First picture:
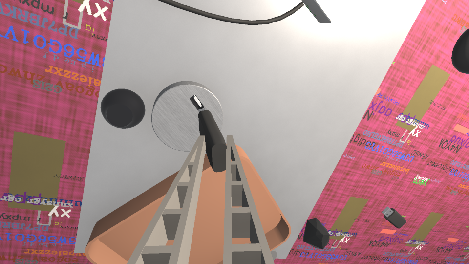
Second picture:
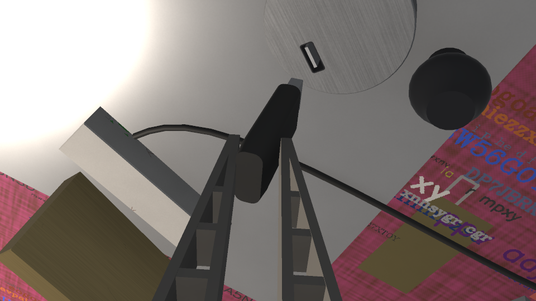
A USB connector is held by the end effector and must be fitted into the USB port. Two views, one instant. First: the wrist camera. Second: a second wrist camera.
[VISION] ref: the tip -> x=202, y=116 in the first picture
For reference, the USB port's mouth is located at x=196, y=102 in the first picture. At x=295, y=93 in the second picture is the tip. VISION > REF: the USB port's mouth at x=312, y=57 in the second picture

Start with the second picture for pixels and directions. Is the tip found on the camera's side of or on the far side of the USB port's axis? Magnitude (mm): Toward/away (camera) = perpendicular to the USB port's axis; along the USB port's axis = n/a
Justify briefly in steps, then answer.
The second picture: tip at x=295, y=93, USB port at x=312, y=57
The first picture: tip at x=202, y=116, USB port at x=196, y=102
Let g be the gap along the axis, d the offset away from the second picture's camera, and s the offset to the right in the second picture
s ≈ -0.6 mm
In the second picture it looks 14.0 mm out along the axis: 0.47 g + 0.88 d = 14.0
In the first picture it looks 9.9 mm out along the axis: 0.29 g - 0.83 d - 0.47 s = 9.9
Solving: g = 31.1 mm, d = -0.7 mm
Answer: 0.7 mm to the camera's side
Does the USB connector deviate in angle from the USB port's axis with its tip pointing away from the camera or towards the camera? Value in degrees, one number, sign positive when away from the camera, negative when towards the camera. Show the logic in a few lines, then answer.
If it were straight, the USB connector would be seen about 32° from end-on
It's seen about 29° from end-on
Its rear end leans 32 - 29 = 3° towards the camera, so its tip points away from the camera
Answer: 3
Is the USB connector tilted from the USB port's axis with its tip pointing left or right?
Right
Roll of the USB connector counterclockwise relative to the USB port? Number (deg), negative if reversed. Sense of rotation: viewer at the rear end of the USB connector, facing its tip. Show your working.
Across its tip, its midline runs from x=289, y=92 to x=301, y=94
Matched to the USB port, that would run from x=290, y=95 to x=301, y=91
So it's rolled about 31° clockwise
Answer: -31
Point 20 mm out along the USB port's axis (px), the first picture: x=199, y=110
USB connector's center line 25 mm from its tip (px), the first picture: x=208, y=132
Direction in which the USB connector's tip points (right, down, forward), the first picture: [-0.28, -0.45, 0.85]
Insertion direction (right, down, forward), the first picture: [-0.25, -0.39, 0.89]
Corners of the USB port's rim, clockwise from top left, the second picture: x=300, y=46, x=311, y=42, x=324, y=68, x=313, y=72
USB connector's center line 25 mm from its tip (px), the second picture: x=276, y=127
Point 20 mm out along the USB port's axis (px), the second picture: x=302, y=80
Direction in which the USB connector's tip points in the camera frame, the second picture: [0.28, -0.52, 0.80]
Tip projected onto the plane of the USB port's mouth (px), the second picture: x=311, y=55
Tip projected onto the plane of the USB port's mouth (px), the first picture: x=197, y=103
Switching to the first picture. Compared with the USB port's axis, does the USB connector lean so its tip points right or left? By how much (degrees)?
1 deg left
